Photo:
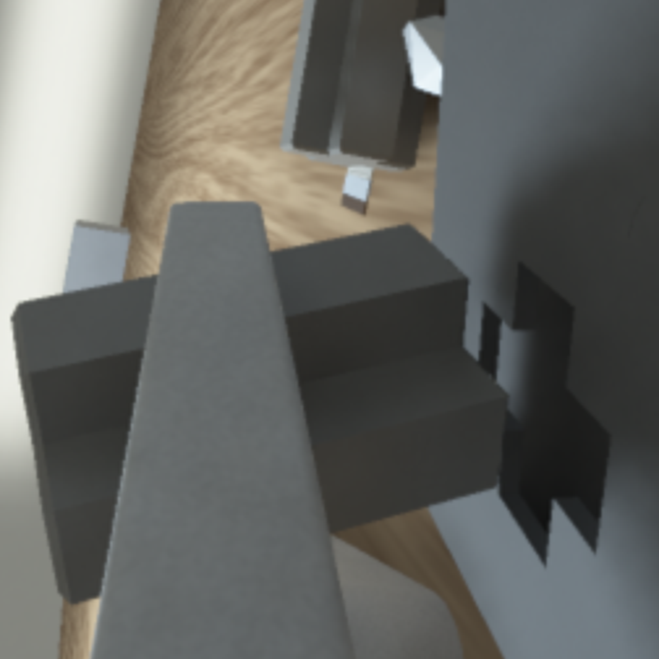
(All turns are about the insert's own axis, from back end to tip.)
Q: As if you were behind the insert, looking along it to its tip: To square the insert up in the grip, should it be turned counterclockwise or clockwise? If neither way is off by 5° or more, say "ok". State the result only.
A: clockwise
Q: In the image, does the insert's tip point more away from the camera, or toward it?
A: away
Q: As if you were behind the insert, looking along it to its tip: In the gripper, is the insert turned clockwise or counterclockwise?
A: counterclockwise
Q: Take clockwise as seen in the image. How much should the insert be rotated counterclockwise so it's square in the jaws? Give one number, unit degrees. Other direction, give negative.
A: -9
